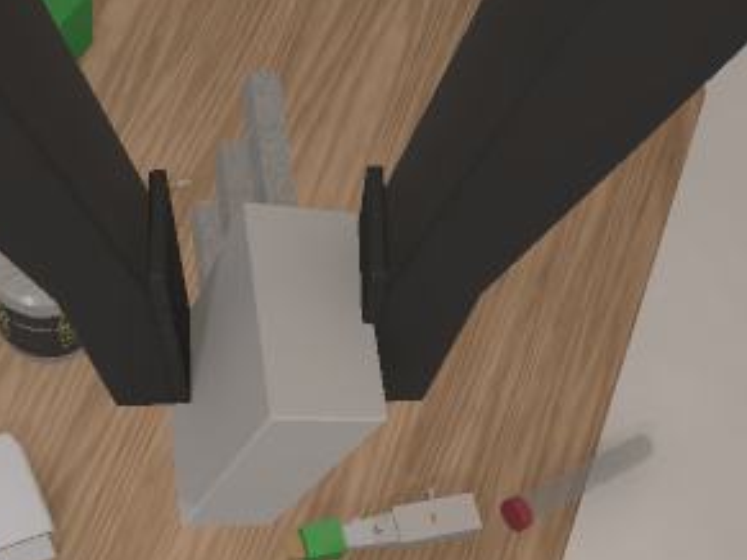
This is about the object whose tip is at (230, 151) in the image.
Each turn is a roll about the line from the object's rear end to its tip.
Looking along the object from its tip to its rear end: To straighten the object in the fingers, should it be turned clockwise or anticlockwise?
clockwise
